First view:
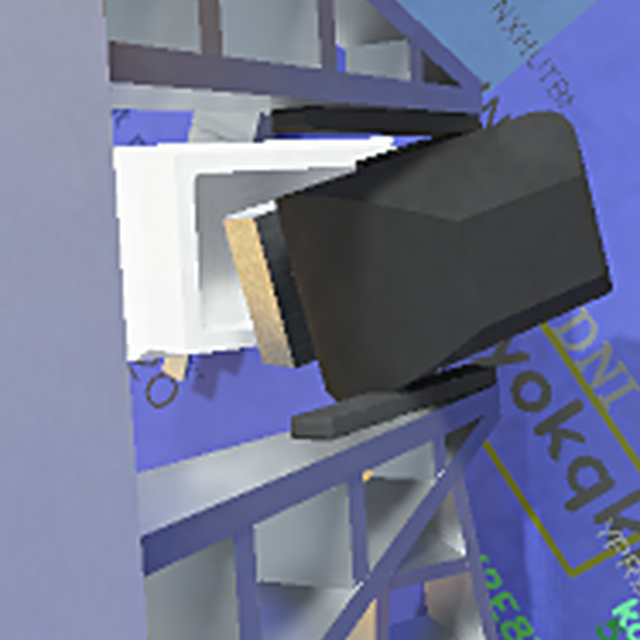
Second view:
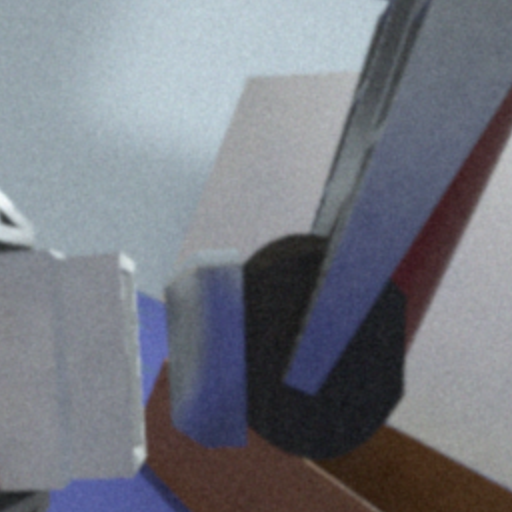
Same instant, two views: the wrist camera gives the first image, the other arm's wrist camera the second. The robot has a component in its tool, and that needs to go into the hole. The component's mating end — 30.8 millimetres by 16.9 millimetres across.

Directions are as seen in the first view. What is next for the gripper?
Twist the component 13° clockwise, as seen from its tail end. Move the component 0.8 mm up in the image and 2.1 mm farther from the camera. Then slide it straight in.

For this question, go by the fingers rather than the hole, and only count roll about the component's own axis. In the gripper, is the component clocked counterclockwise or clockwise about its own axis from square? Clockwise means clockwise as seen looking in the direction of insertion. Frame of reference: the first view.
counterclockwise
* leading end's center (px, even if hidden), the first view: (330, 250)
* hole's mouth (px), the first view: (317, 243)
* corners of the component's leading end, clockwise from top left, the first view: (229, 226), (395, 170), (421, 272), (260, 337)
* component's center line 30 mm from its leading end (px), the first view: (493, 249)
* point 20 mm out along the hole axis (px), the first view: (412, 245)
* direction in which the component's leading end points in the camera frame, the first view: [-0.56, 0.01, 0.83]
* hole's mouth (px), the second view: (133, 362)
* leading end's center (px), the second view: (169, 348)
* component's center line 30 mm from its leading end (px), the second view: (357, 339)
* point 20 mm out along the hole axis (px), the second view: (252, 355)
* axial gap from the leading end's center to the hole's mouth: 6.3 mm
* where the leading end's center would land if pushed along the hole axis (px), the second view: (132, 350)
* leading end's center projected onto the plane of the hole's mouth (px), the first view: (302, 250)
